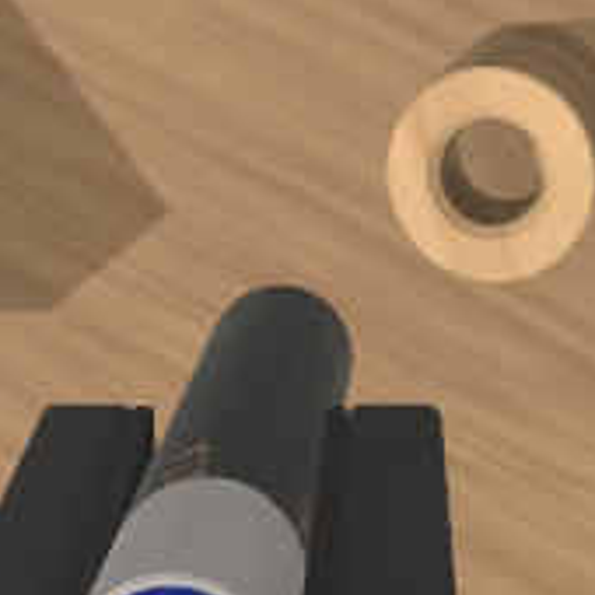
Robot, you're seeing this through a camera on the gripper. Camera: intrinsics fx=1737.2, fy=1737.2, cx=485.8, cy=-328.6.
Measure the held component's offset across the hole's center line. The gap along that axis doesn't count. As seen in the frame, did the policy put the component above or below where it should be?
Above
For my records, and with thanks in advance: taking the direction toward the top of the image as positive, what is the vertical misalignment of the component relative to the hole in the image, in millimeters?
+0.9 mm
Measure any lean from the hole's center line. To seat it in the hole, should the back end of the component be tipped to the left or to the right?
left
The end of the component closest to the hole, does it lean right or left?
It leans left.
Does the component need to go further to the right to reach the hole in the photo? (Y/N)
Y
